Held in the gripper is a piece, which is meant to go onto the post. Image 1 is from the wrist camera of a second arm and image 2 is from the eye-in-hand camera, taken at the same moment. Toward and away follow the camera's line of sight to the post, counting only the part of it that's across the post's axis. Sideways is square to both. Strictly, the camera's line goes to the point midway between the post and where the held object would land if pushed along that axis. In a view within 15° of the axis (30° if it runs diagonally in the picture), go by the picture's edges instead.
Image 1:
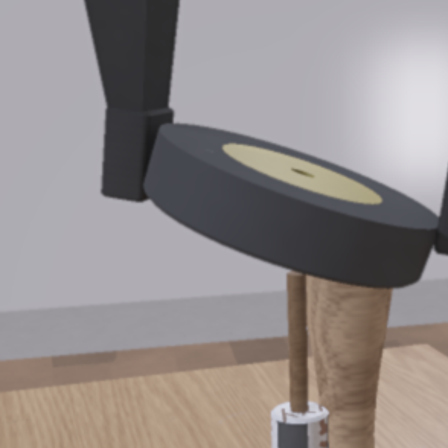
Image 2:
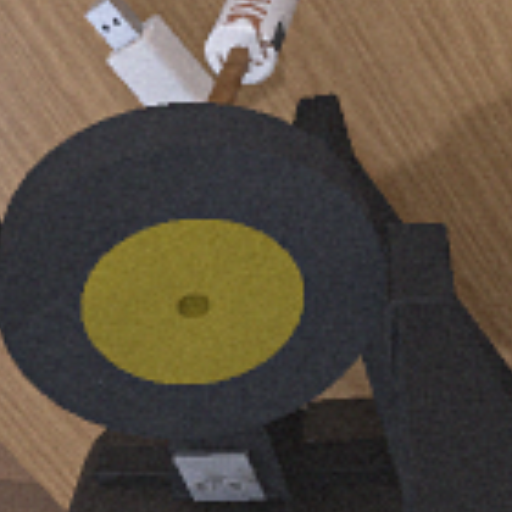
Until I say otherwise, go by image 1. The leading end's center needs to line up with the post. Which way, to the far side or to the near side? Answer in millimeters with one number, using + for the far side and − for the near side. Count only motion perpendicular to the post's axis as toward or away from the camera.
9.0

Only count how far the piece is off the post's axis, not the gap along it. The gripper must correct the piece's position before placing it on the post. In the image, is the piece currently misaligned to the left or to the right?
To the left

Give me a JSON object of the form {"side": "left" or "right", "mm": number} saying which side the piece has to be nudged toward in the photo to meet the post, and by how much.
{"side": "right", "mm": 2.0}

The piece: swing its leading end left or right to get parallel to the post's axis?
right

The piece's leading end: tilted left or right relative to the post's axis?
left

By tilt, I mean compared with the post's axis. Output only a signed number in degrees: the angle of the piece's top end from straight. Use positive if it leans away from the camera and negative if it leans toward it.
-3
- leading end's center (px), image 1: (283, 231)
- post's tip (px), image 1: (296, 273)
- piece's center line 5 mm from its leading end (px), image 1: (293, 202)
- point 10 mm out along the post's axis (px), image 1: (294, 215)
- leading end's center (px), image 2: (185, 255)
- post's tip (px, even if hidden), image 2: (196, 157)
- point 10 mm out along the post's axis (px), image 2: (176, 203)
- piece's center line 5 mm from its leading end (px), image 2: (189, 280)
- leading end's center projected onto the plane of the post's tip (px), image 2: (201, 213)
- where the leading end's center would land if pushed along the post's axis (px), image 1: (284, 284)

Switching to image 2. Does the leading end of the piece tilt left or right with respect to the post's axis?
left
